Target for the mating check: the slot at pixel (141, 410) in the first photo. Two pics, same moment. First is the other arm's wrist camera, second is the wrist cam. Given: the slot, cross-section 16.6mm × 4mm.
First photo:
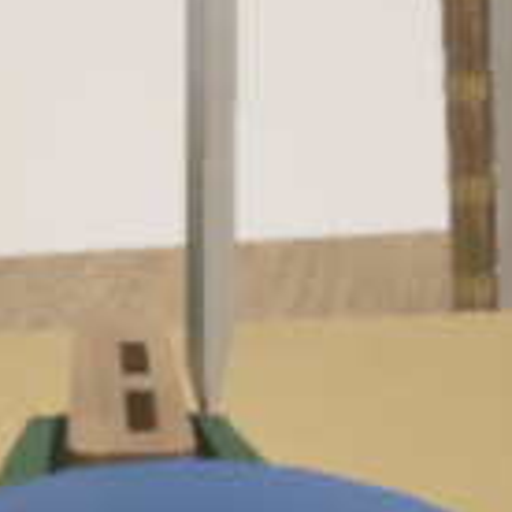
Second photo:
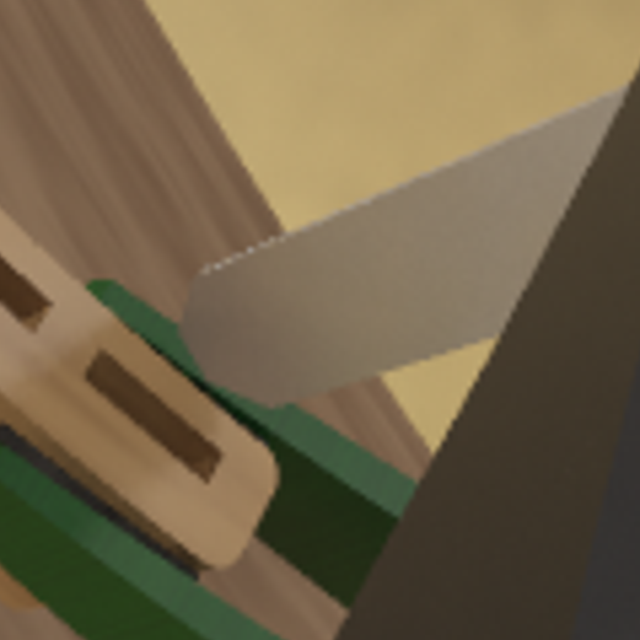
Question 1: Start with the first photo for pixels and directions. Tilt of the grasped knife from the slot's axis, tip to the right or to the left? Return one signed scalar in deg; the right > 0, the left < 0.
1
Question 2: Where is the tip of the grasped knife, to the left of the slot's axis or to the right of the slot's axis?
Right
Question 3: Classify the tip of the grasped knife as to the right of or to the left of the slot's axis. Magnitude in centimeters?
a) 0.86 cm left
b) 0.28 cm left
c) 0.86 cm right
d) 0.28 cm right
c
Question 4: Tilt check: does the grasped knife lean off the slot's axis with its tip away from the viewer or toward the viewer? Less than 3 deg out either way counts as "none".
none
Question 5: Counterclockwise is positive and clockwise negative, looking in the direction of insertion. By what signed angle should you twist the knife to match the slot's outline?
+20°
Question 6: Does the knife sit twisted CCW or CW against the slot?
It sits twisted 20° CW.
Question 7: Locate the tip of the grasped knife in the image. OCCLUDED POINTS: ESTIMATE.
(210, 408)
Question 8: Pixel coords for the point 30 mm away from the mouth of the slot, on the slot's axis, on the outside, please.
(141, 172)
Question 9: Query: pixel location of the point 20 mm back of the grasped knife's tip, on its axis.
(211, 253)
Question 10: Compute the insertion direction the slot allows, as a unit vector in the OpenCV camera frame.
[0.01, 0.96, 0.27]
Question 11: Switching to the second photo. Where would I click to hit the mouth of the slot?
(154, 416)
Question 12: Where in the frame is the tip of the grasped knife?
(196, 354)
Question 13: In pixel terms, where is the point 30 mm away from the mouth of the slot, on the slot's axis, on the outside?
(327, 349)
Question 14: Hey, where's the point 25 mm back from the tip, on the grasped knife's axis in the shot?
(342, 300)
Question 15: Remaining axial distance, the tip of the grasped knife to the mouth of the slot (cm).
0.02 cm
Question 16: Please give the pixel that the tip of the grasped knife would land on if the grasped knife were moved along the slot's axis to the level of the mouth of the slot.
(195, 354)
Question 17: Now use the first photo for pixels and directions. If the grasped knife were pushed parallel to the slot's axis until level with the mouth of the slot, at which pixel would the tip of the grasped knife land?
(210, 410)
